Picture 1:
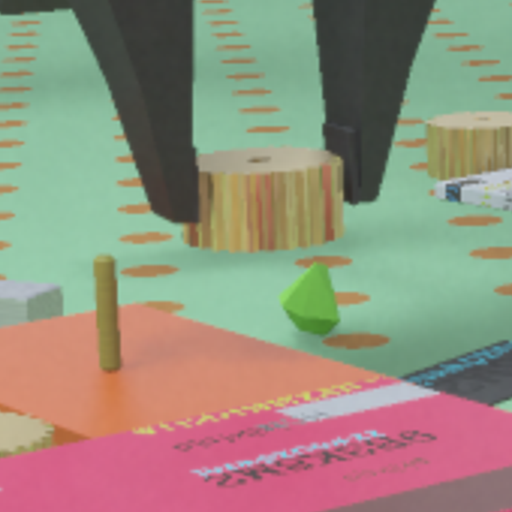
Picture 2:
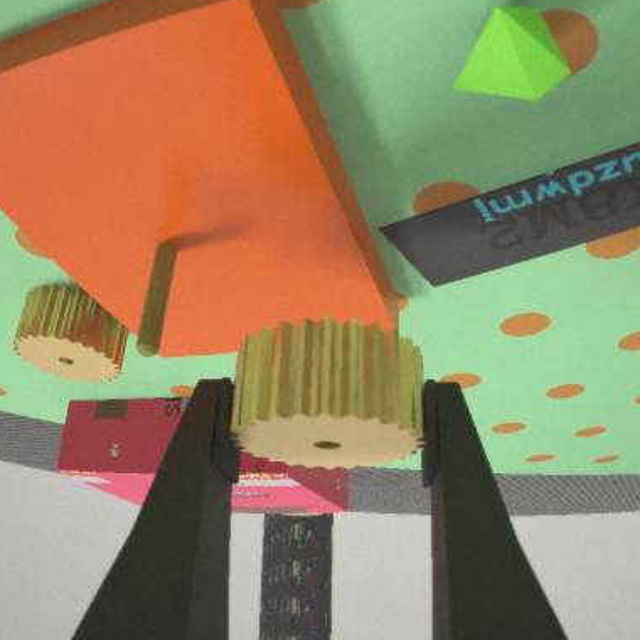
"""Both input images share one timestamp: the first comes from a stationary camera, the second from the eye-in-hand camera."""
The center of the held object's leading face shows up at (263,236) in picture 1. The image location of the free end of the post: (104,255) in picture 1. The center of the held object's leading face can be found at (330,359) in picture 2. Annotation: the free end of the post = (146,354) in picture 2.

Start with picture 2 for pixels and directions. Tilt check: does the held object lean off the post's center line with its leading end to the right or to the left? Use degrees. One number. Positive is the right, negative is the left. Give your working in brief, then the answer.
Leading end at (330,359)
10 mm back along its center line: (328,405)
If it were straight, that would be at (328,405)
The difference has a component of 0.0 px to the right
At about 5.02 px/mm, that's 0.0 / 5.02 = 0.0 mm
Its rear end leans asin(0.0 / 10) = 0° that way
Answer: 0
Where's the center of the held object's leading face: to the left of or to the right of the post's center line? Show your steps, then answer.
Leading end at (330,359), post at (146,354)
Gap along the axis ≈ 0.2 mm
Pushed straight on, it lands at (330,359)
Its miss has a component of 184.2 px to the right
Scale that way ≈ 4.81 px/mm
Offset = 184.2 / 4.81 = 38.3 mm
Answer: right
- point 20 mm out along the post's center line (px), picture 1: (99,170)
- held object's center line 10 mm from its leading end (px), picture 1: (261,194)
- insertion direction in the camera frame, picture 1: [0.07, 0.99, 0.13]
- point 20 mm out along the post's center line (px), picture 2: (132,443)
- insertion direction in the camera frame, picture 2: [0.00, -0.82, 0.58]
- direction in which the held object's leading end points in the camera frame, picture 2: [0.00, -0.82, 0.58]
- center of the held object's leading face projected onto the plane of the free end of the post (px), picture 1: (263,236)
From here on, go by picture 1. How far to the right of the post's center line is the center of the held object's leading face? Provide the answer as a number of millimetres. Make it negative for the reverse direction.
37.1
